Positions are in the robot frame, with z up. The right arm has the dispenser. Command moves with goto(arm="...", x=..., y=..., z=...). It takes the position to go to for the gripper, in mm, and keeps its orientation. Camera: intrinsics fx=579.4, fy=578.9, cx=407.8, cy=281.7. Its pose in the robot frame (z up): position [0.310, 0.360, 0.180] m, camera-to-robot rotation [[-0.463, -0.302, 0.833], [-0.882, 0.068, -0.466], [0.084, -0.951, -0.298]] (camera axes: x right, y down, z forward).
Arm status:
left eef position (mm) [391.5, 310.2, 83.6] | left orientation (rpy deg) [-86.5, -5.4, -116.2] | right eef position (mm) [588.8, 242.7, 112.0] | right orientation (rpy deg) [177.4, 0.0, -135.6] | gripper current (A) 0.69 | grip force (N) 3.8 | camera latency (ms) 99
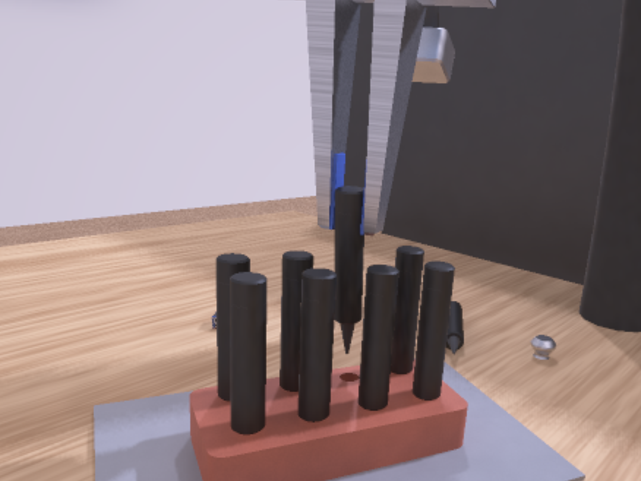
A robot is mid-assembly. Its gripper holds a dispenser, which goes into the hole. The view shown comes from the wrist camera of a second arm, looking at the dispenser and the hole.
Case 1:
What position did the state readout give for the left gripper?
[391.5, 310.2, 83.6]
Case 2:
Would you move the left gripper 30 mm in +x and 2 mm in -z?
goto(arm="left", x=421.5, y=310.2, z=81.6)
